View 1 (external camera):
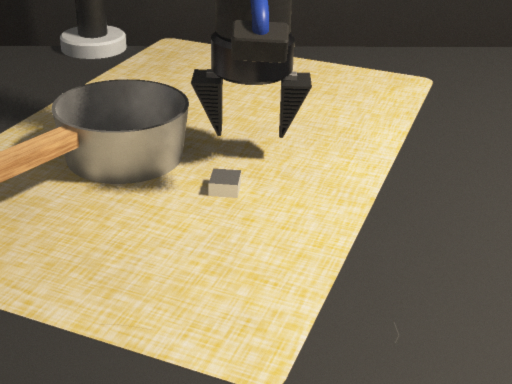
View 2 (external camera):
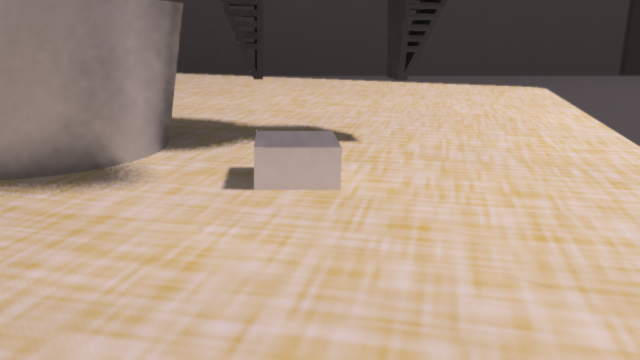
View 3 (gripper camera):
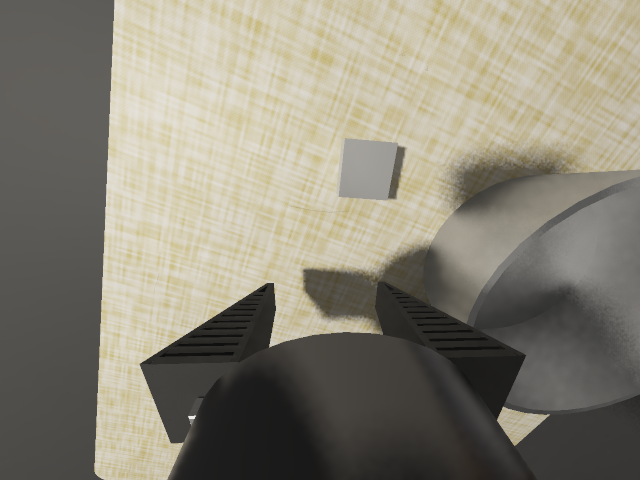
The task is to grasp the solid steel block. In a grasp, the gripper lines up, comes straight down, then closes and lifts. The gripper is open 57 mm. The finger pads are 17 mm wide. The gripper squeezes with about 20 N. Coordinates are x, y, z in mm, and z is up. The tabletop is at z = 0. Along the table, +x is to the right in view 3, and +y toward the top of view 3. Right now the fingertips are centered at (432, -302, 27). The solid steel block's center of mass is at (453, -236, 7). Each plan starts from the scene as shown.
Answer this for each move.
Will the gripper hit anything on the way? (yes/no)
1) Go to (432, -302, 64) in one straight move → no
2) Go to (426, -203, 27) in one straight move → no
